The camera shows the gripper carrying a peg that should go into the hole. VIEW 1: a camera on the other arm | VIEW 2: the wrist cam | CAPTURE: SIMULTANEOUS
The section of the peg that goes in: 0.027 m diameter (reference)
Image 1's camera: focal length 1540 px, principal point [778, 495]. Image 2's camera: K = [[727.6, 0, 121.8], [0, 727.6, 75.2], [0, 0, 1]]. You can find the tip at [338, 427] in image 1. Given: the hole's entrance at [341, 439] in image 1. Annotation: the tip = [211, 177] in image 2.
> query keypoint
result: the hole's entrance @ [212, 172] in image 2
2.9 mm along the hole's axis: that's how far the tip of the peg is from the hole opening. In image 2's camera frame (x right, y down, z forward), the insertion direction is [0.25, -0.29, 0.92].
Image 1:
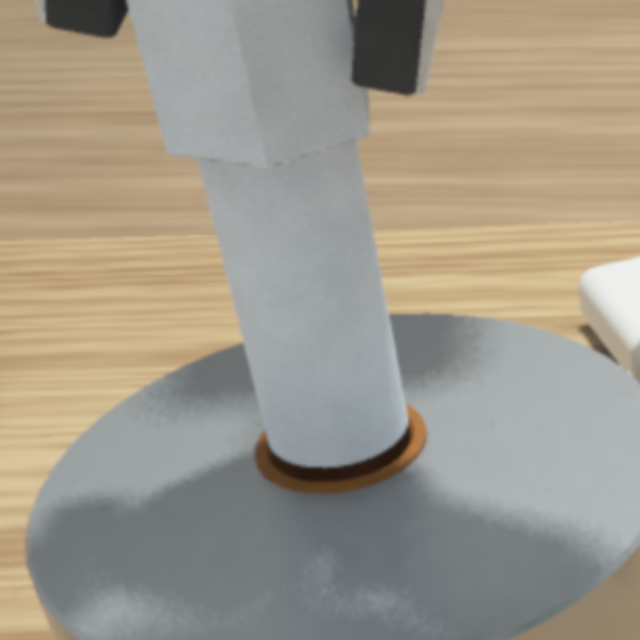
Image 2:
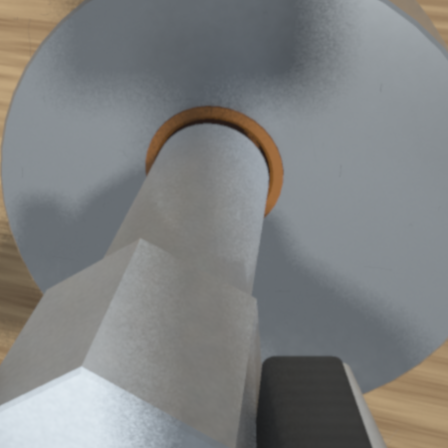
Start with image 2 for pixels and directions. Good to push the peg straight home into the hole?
Yes. It's lined up and straight, so push it straight in.
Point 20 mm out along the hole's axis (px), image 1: [322, 353]
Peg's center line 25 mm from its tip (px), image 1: [314, 317]
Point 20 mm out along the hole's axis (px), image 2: [199, 210]
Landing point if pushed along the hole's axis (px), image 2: [212, 172]
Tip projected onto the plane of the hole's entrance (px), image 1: [341, 439]
